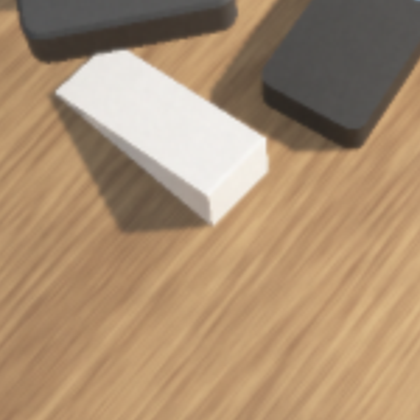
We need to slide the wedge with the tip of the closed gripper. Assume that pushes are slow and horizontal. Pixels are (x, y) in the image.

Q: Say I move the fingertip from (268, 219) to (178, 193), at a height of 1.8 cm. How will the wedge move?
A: It slides, and turns clockwise by about 25° (seen from above).
